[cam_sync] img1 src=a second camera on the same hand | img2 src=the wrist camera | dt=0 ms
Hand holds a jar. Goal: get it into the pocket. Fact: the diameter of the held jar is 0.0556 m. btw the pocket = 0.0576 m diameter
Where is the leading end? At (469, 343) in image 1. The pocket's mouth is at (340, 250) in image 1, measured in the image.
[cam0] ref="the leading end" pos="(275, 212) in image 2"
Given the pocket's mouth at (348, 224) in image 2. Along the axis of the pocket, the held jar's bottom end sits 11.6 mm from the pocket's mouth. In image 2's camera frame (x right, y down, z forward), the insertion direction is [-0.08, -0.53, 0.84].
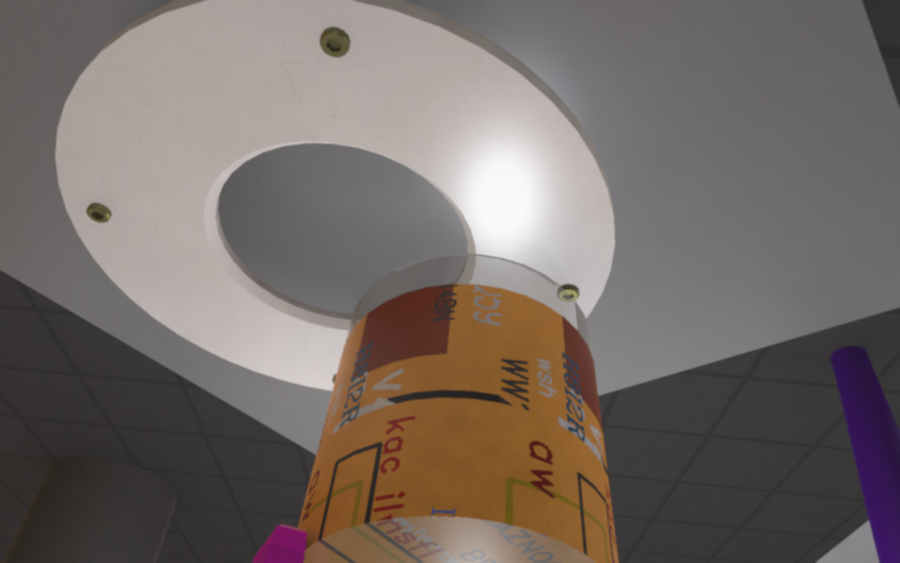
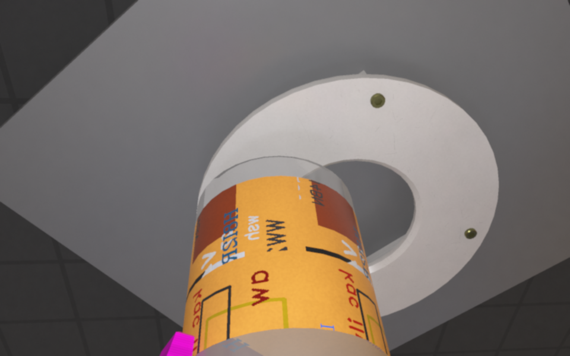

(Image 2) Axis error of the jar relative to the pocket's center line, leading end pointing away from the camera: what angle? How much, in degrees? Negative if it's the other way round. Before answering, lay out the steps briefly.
If it were straight, the jar would be seen about 37° from end-on
It's seen about 46° from end-on
Its rear end leans 46 - 37 = 9° away from the camera, so its leading end points toward the camera
Final answer: -9

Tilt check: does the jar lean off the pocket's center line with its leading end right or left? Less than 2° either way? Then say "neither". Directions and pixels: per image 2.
Right

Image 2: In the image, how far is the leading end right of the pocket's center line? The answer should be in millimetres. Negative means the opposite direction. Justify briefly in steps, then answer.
Leading end at (275, 212), pocket at (348, 224)
Gap along the axis ≈ 11.6 mm
Pushed straight in, it lands at (273, 194)
Its miss has a component of 66.3 px left
Scale that way ≈ 2.52 px/mm
Offset = 66.3 / 2.52 = 26.3 mm
Final answer: -26.3

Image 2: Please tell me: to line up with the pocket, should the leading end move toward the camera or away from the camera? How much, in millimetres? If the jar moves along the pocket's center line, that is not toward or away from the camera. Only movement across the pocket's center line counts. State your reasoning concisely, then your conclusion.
Image 2: leading end at (275, 212), pocket at (348, 224)
Image 1: leading end at (469, 343), pocket at (340, 250)
Let g be the gap along the axis, d the offset away from image 2's camera, and s the offset to the right in image 2
s ≈ -26.2 mm
In image 2 it looks -11.9 mm out along the axis: 0.64 g + 0.76 d + 0.08 s = -11.9
In image 1 it looks 13.6 mm out along the axis: 0.75 g - 0.58 d + 0.31 s = 13.6
Solving: g = 11.5 mm, d = -22.6 mm
Final answer: Away, 22.6 mm
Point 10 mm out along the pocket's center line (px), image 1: (332, 283)
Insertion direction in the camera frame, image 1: [0.08, -0.76, 0.64]
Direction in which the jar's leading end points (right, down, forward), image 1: [0.06, -0.65, 0.76]
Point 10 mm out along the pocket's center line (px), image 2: (353, 240)
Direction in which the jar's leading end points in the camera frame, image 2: [-0.06, -0.67, 0.74]
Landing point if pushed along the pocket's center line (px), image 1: (472, 304)
